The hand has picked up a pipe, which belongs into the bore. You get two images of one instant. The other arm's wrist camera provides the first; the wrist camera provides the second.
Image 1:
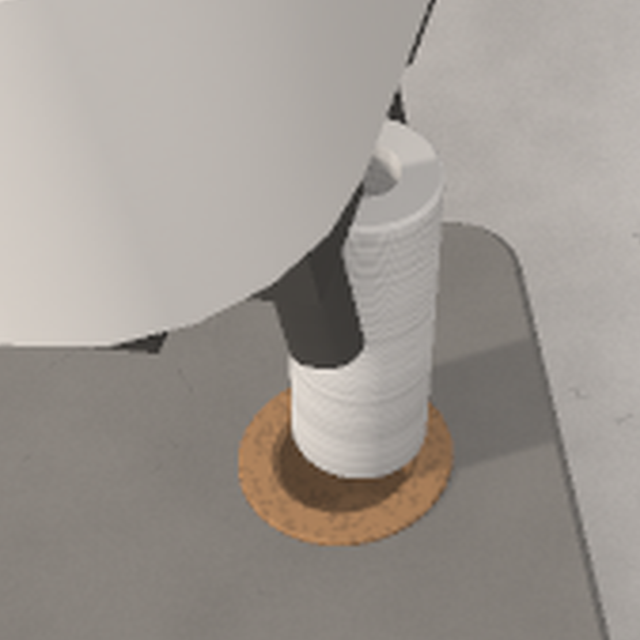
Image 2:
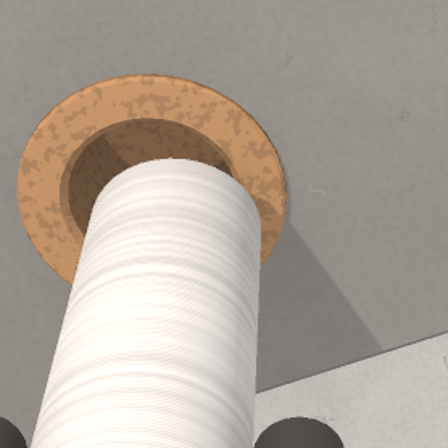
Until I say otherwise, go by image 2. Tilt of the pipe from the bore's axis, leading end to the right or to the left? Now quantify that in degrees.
left, 1°

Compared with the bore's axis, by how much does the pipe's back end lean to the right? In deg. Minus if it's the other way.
1

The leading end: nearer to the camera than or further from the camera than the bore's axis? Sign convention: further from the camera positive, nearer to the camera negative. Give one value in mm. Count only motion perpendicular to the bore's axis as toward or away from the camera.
1.0

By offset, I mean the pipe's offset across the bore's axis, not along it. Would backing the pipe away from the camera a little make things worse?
Yes

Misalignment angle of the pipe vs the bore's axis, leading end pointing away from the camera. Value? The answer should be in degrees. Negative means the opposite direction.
-6

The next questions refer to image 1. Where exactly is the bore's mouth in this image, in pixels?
[345, 453]

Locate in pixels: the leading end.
[359, 424]

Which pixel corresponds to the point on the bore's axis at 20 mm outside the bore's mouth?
[331, 366]

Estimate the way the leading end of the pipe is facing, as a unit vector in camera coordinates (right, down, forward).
[-0.09, 0.51, 0.85]

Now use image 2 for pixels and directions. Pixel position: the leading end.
[176, 229]

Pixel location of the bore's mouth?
[151, 200]

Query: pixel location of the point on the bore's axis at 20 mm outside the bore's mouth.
[129, 300]

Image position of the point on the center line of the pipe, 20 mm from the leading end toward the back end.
[158, 352]

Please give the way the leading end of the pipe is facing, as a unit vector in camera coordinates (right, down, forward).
[0.00, -0.47, 0.88]

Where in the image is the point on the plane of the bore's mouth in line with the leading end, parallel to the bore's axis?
[179, 213]

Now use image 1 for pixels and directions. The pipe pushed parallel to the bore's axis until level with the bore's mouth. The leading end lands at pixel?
[361, 438]
